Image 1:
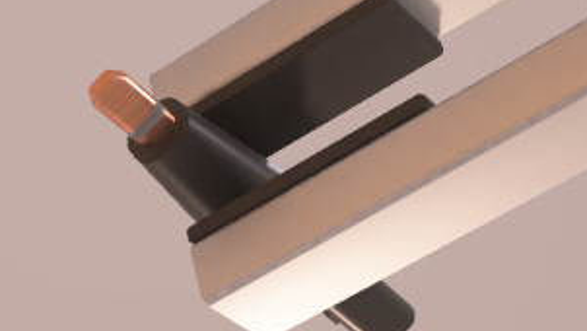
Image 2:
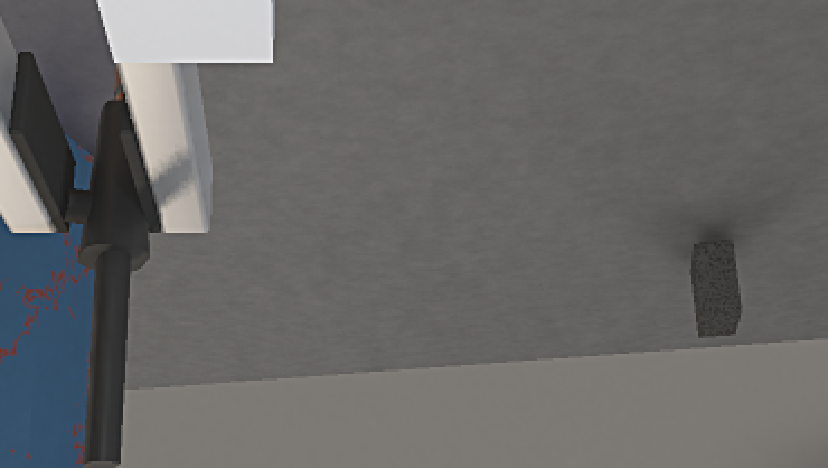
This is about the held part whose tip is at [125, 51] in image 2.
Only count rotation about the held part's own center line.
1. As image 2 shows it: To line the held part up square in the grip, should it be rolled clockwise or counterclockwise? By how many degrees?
counterclockwise, 23°
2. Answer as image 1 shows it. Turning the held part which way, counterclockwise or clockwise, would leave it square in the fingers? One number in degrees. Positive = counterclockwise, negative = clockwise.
-23
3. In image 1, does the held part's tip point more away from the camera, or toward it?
toward
